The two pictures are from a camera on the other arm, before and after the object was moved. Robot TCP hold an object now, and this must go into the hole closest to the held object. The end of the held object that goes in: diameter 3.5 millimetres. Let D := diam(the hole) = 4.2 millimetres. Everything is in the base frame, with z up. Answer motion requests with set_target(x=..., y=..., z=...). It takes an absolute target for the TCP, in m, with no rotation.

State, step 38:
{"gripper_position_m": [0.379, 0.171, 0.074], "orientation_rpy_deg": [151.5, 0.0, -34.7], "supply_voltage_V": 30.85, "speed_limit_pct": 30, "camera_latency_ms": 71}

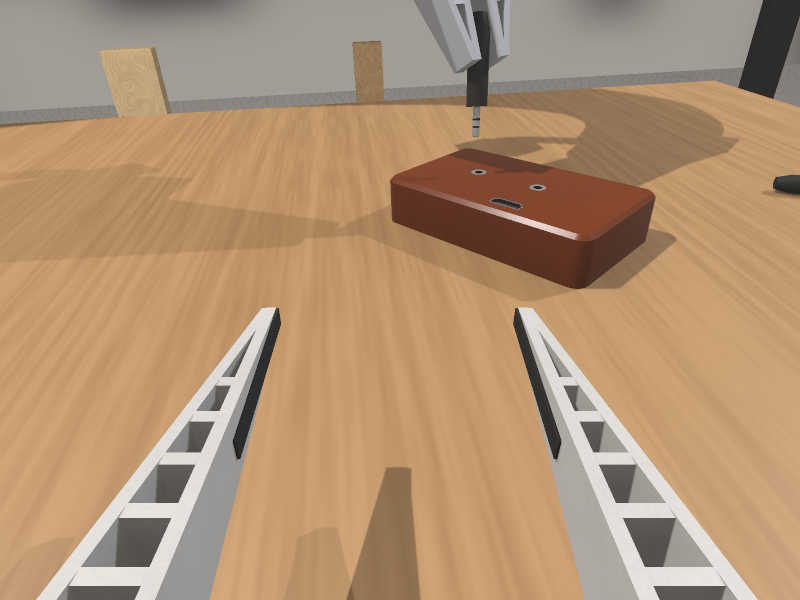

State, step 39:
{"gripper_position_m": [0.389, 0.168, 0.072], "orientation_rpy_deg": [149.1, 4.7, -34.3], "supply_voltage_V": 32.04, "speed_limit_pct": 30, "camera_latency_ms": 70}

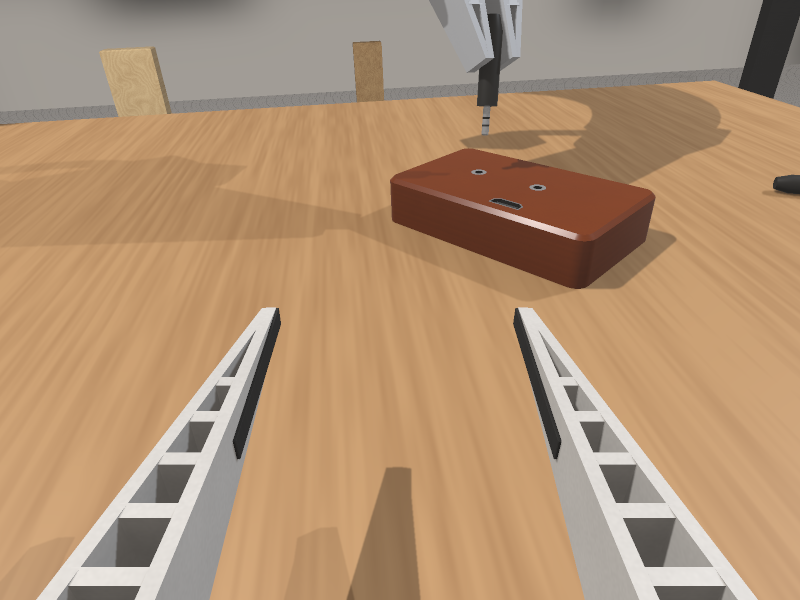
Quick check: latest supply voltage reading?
32.04 V
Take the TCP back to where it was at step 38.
set_target(x=0.379, y=0.171, z=0.074)
